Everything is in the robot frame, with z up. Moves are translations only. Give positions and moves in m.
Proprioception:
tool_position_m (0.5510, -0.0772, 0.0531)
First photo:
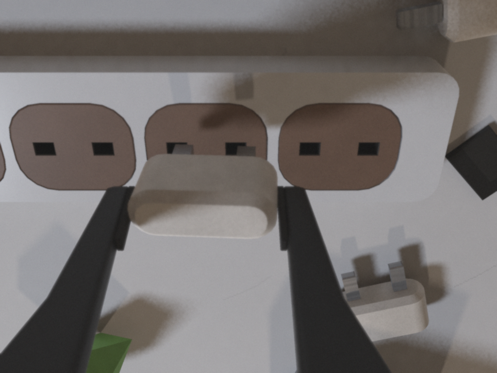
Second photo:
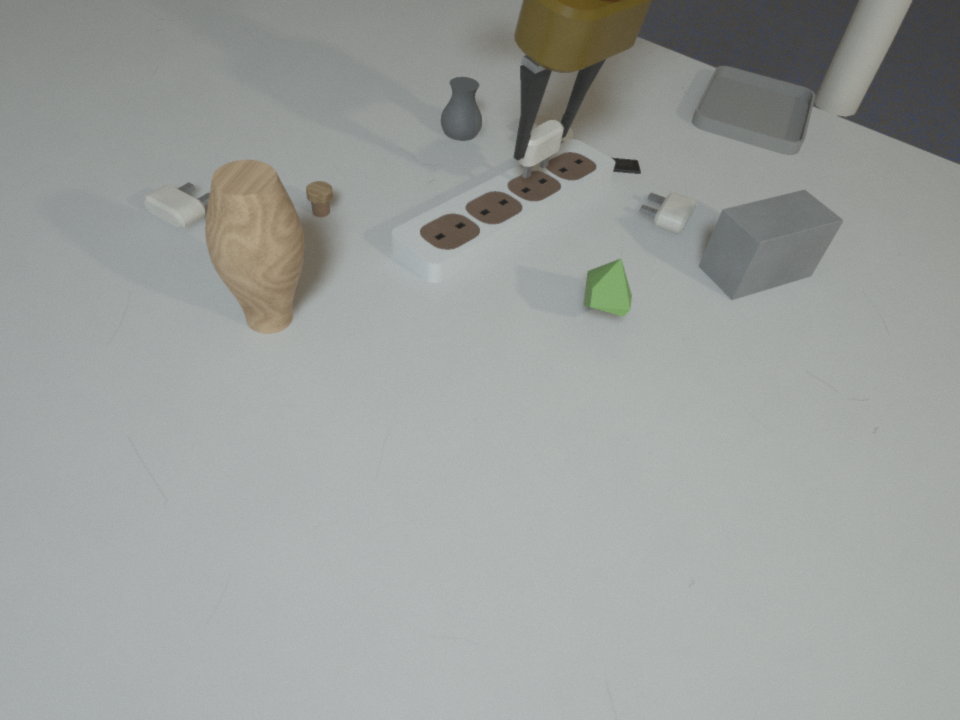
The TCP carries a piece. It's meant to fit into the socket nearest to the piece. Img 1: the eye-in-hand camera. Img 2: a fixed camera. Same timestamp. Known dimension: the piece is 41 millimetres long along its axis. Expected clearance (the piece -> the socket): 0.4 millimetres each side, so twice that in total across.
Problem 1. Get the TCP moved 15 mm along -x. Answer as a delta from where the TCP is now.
(-0.0150, 0.0000, 0.0000)
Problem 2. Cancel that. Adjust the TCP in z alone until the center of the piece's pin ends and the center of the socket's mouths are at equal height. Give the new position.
(0.5510, -0.0772, 0.0434)
